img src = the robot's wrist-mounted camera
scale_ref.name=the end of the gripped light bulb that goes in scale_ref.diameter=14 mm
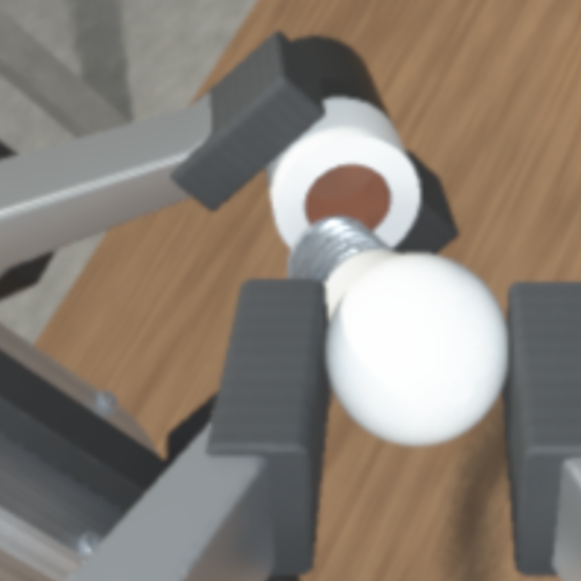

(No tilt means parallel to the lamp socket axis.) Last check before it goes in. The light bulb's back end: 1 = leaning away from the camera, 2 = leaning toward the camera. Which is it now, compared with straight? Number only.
2

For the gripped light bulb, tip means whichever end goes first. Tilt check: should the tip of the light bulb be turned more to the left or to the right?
right

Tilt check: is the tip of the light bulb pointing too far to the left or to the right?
left

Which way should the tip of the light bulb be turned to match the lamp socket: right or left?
Right

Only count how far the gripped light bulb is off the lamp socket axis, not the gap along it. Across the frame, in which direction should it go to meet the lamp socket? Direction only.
right

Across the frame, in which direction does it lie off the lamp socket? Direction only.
left

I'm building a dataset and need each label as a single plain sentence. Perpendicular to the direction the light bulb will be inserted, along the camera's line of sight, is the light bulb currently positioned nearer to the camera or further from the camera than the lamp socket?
It is positioned nearer to the camera.

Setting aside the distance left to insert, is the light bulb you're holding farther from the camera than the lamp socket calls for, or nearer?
Nearer
